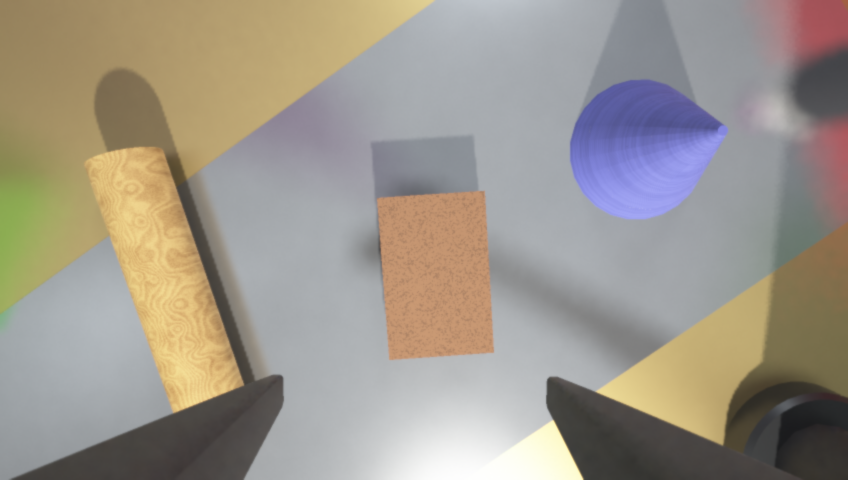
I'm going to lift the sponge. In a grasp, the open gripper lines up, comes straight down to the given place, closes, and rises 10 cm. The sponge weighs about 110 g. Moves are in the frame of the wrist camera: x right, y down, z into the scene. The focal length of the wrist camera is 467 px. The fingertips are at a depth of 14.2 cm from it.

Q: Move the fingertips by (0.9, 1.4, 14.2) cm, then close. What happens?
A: It's held firmly, and lifts cleanly.
